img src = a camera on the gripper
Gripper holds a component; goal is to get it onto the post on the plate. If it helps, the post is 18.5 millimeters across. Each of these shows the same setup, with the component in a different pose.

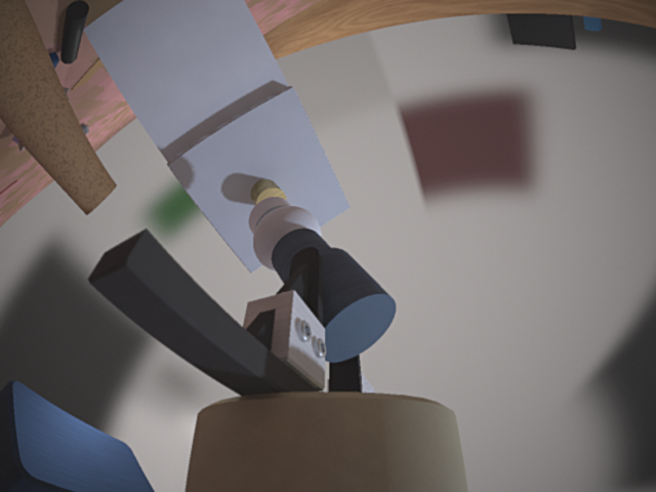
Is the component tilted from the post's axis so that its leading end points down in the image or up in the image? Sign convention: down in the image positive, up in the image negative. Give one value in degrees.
-4
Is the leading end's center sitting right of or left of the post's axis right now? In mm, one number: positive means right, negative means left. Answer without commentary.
-7
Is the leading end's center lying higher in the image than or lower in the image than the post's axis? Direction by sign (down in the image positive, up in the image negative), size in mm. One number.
-4

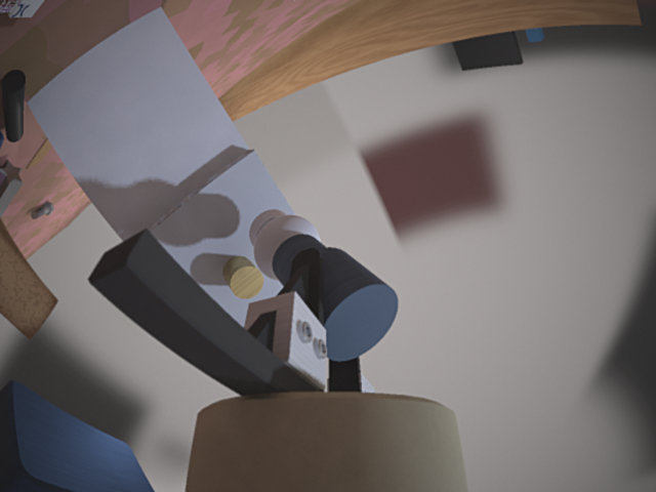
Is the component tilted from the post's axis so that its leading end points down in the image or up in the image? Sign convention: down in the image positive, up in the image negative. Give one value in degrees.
-9
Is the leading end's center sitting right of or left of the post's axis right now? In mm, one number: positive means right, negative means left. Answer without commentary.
14
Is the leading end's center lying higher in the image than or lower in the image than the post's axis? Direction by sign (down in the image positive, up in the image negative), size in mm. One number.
-27

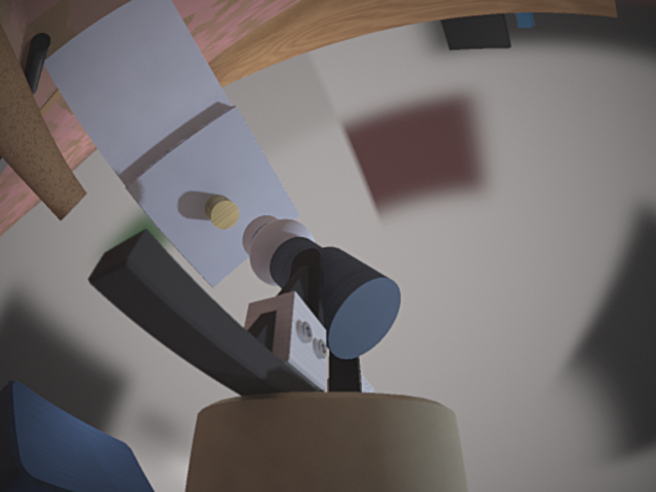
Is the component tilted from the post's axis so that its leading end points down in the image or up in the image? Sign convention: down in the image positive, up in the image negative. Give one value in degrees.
0
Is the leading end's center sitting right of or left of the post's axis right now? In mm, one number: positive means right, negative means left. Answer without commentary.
7
